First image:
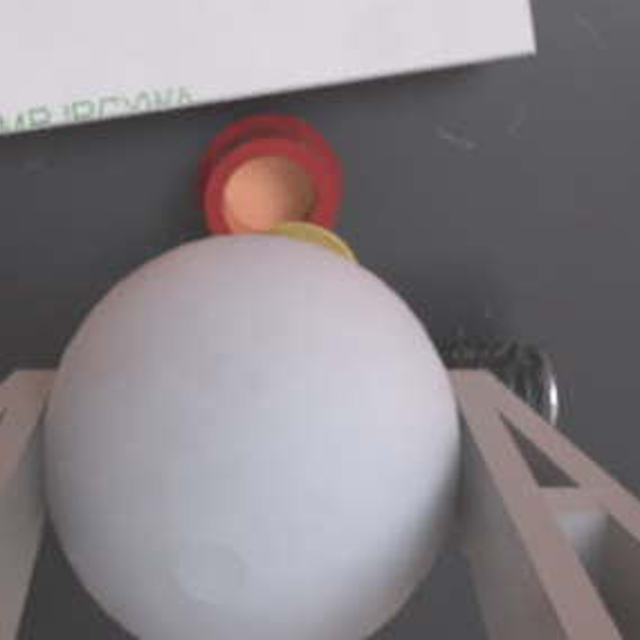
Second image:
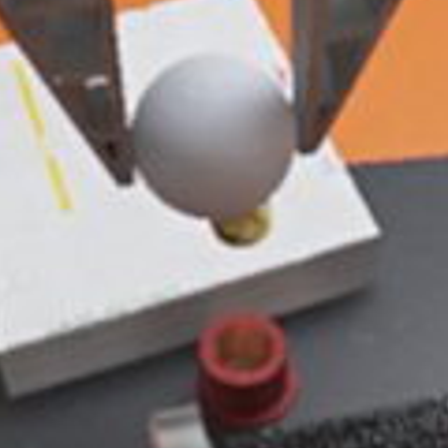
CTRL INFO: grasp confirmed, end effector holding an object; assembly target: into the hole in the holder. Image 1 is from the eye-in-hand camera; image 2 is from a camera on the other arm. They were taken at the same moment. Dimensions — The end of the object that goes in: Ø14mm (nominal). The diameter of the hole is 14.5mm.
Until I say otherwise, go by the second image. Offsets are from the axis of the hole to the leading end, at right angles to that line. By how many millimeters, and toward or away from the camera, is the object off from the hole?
1 mm away from the camera.
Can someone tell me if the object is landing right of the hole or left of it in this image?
It's landing right of it.
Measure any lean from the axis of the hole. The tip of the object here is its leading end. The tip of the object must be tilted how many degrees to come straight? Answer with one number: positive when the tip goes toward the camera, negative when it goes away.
+8°
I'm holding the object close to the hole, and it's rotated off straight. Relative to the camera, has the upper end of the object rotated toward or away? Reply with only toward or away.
toward
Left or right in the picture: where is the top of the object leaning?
Left
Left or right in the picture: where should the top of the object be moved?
Right
